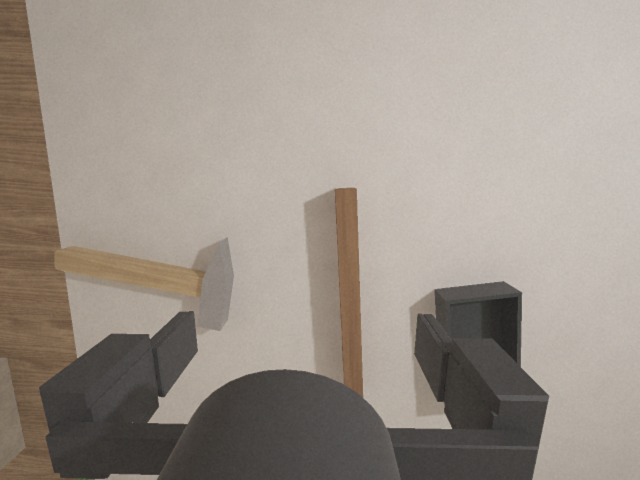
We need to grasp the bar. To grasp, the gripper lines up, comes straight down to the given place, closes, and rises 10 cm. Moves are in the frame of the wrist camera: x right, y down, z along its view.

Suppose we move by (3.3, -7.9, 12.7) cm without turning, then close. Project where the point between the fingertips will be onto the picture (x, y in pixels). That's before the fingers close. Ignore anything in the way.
(347, 203)

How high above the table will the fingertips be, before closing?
2.6 cm

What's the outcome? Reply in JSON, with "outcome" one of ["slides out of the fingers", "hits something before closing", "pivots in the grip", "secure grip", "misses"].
{"outcome": "secure grip"}

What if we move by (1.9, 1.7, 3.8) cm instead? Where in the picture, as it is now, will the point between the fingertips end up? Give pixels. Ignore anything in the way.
(339, 340)

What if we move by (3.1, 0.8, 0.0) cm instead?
(368, 348)

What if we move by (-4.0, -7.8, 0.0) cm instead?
(222, 173)

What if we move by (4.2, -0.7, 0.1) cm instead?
(390, 317)
